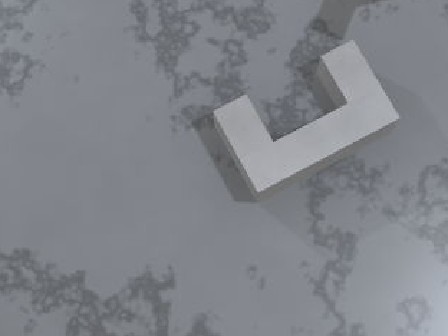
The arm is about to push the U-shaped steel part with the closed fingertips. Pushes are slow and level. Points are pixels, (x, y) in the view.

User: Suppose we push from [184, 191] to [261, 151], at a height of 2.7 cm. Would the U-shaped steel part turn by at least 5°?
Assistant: No.
